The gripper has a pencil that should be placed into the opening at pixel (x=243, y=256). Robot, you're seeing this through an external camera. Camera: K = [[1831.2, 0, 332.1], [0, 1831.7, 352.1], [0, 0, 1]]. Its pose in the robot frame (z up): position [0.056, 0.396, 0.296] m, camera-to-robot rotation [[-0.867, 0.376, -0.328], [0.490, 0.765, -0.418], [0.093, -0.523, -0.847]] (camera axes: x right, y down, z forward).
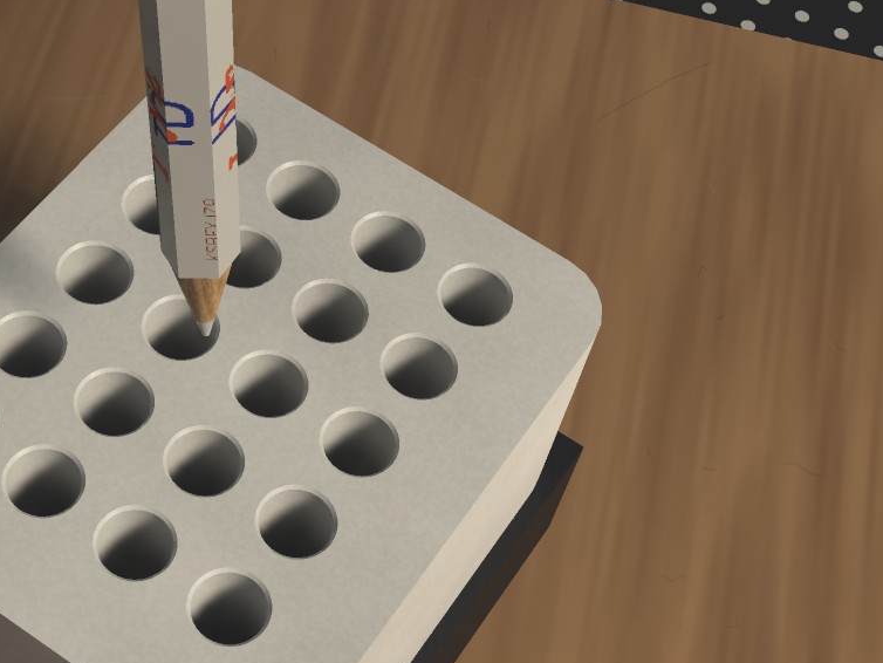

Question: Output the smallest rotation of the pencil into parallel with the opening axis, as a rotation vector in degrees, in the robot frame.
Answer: [-6, -2, 0]
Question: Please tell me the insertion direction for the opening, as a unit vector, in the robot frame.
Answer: [0.00, 0.00, -1.00]
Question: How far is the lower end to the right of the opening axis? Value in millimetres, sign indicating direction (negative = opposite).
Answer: -4.3
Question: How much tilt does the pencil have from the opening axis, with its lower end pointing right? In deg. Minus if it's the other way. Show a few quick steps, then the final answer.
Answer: Lower end at (205, 333)
50 mm back along its center line: (188, 52)
If it were straight, that would be at (222, 79)
The difference has a component of 36.6 px left
At about 9.52 px/mm, that's 36.6 / 9.52 = 3.8 mm
Its rear end leans asin(3.8 / 50) = 4° that way, so its lower end points right
Answer: 4
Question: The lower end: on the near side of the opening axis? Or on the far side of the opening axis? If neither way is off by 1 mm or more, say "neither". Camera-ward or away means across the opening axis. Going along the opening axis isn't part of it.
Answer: near side
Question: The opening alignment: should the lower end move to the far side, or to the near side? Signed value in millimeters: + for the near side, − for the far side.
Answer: -25.7
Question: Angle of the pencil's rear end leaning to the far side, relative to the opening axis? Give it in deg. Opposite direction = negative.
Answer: 4
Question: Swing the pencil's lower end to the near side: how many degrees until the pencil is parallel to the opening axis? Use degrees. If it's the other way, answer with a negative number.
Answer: -4
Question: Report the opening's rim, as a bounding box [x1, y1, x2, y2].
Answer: [208, 228, 278, 285]
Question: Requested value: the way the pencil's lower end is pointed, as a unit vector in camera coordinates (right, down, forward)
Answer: [-0.02, 0.59, 0.81]
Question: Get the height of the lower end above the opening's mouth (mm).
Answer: 19.3
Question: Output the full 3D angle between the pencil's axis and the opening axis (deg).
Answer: 6
